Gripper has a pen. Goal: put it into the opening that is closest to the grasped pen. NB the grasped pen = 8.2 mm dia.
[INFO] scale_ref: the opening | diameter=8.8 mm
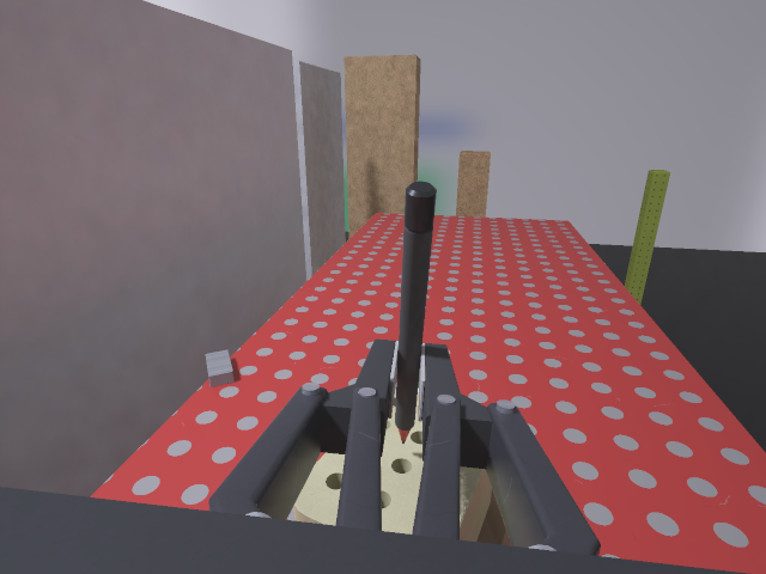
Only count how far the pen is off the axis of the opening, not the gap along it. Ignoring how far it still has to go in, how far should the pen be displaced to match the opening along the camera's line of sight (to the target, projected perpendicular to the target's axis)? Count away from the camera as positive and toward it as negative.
-7 mm
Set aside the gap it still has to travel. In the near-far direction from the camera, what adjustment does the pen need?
Move it nearer the camera.
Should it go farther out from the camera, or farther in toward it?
Farther in toward the camera, 7 mm.
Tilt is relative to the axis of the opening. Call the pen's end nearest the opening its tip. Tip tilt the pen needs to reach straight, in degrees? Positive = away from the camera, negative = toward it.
-18.0°
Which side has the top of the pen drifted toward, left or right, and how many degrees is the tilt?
Right, 1.5°
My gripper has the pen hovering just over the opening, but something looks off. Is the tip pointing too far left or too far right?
Too far left.
